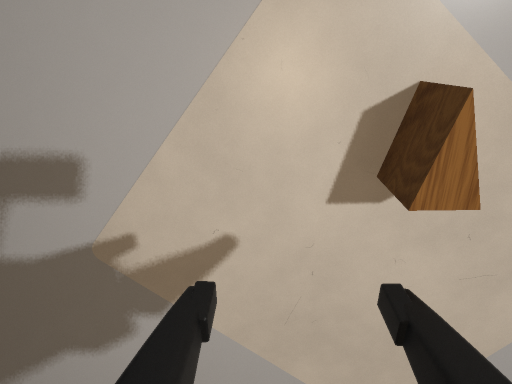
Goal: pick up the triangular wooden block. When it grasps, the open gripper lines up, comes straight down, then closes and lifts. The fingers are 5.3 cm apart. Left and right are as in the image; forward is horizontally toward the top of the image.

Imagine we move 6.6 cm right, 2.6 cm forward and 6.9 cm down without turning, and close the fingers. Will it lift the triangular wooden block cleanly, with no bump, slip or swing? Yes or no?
Yes

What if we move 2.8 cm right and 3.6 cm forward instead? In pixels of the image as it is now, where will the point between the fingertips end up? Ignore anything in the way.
(404, 194)

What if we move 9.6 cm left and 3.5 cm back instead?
(39, 358)

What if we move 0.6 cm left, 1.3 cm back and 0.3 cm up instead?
(277, 327)

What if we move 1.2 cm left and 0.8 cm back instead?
(260, 311)

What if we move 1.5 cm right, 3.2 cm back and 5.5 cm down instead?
(312, 270)
